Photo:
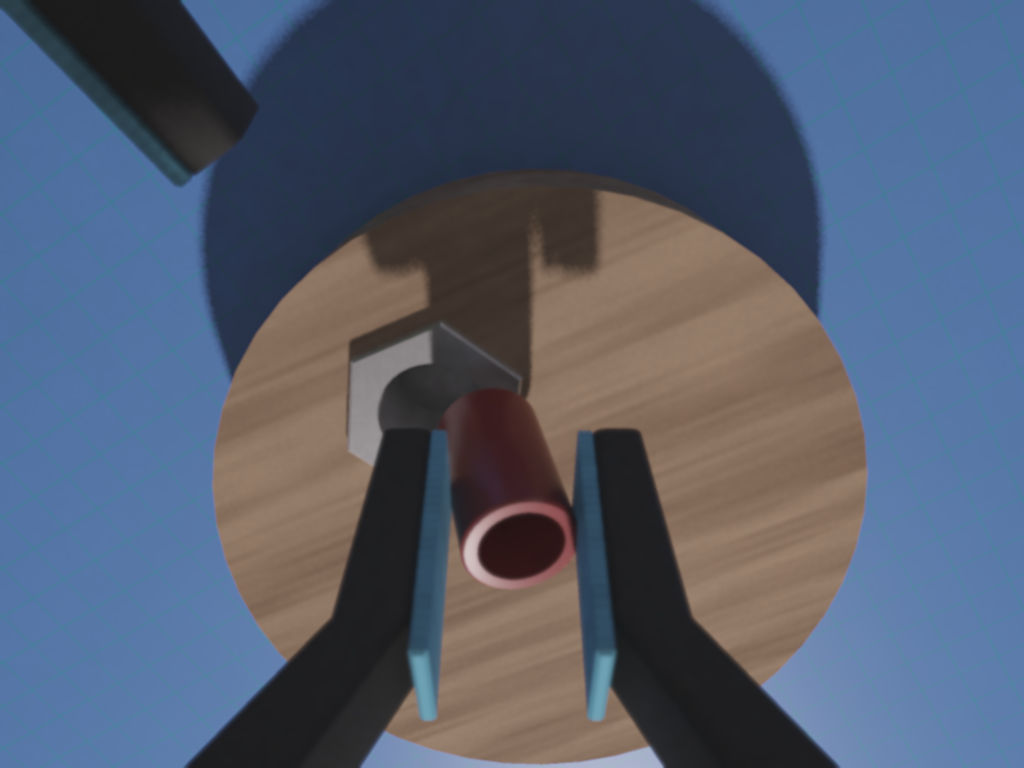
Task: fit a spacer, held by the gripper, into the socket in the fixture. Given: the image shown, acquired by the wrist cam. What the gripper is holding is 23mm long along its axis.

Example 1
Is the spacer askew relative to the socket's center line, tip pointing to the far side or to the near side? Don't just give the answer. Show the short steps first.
Tip at [488, 431]
20 mm back along its center line: [516, 528]
If it were straight, that would be at [483, 502]
The difference has a component of 24.1 px to the far side
At about 7.52 px/mm, that's 24.1 / 7.52 = 3.2 mm
Its tail end leans asin(3.2 / 20) = 9° that way, so its tip points to the near side
Final answer: near side
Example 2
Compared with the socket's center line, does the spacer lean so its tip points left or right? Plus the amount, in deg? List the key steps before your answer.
Tip at [488, 431]
20 mm back along its center line: [516, 528]
If it were straight, that would be at [483, 502]
The difference has a component of 37.6 px right
At about 8.55 px/mm, that's 37.6 / 8.55 = 4.4 mm
Its tail end leans asin(4.4 / 20) = 13° that way, so its tip points left
Final answer: left, 13°
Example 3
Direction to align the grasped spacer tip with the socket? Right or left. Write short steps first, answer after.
Tip at [488, 431], socket at [432, 415]
Gap along the axis ≈ 3.6 mm
Pushed straight in, it lands at [488, 420]
Its miss has a component of 55.9 px right
Scale that way ≈ 7.0 px/mm
Offset = 55.9 / 7.0 = 8.0 mm
Final answer: left
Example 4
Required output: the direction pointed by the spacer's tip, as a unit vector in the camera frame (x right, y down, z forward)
[-0.19, -0.52, 0.83]
